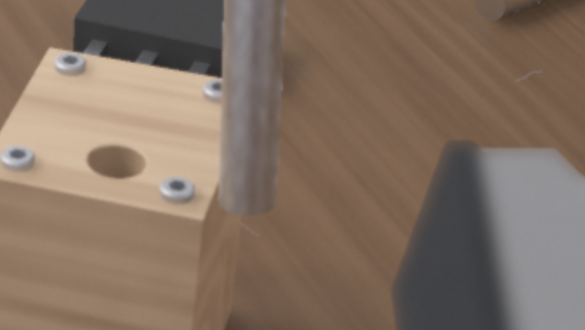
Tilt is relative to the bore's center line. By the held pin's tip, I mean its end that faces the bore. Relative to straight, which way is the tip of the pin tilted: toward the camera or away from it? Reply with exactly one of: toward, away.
toward

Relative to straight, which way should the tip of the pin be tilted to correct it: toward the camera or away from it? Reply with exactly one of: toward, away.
away

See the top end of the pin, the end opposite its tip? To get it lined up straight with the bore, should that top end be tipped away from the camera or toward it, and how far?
Toward the camera, 5 degrees.

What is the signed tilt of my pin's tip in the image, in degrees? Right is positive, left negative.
4°

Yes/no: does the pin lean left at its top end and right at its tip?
yes

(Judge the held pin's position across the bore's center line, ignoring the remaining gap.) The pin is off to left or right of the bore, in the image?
Right

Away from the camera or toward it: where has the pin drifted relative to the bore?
Toward it
